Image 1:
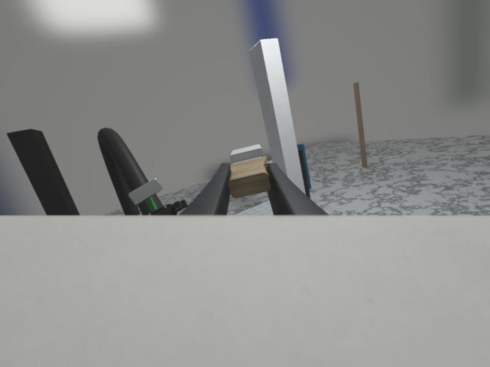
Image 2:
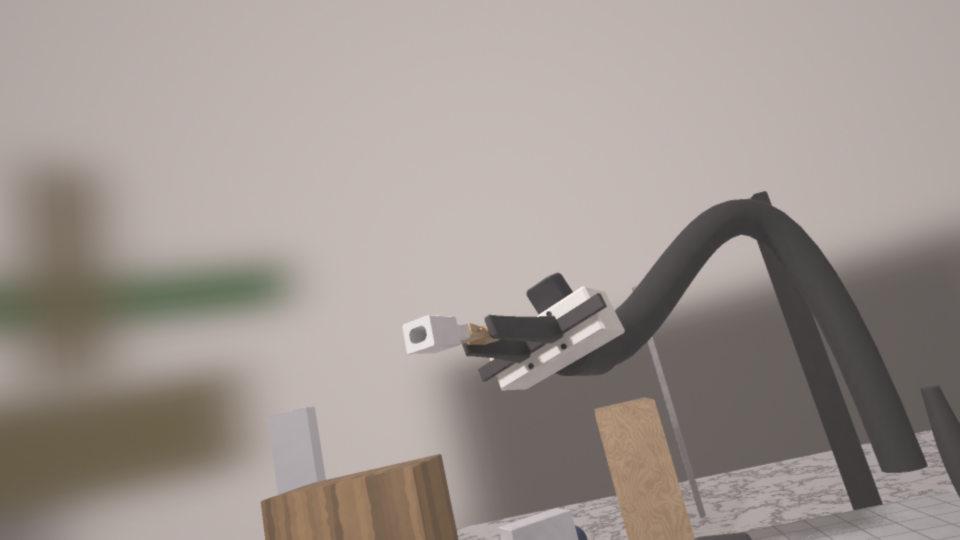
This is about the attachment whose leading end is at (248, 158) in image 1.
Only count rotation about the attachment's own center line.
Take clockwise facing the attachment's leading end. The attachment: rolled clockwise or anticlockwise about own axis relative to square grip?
Clockwise
